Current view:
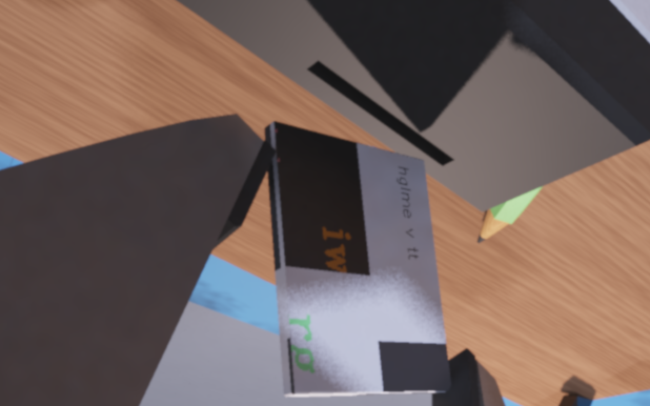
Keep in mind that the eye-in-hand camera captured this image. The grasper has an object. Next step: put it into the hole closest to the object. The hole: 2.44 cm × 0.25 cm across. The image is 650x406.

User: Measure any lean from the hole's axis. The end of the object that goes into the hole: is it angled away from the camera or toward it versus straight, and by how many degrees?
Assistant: Toward the camera, 11°
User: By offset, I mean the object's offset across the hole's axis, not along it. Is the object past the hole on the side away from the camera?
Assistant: No
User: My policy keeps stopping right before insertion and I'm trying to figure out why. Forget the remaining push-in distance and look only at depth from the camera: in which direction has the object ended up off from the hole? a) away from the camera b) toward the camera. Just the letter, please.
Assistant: b
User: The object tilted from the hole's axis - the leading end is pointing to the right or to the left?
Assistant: left
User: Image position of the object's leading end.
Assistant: (350, 144)
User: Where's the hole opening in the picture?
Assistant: (385, 117)
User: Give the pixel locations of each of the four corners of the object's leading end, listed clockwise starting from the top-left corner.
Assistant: (264, 126), (273, 119), (423, 159), (413, 164)
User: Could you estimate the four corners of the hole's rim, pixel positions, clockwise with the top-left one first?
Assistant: (306, 69), (318, 60), (454, 159), (442, 166)
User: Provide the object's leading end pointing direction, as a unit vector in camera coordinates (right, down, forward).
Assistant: [-0.12, -0.97, 0.22]
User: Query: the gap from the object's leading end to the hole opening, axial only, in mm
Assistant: 7.2 mm
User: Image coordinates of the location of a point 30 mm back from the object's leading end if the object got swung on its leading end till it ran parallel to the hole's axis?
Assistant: (297, 359)
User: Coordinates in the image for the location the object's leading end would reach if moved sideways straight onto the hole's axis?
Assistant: (375, 159)
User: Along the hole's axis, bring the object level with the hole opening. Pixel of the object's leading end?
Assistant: (360, 101)
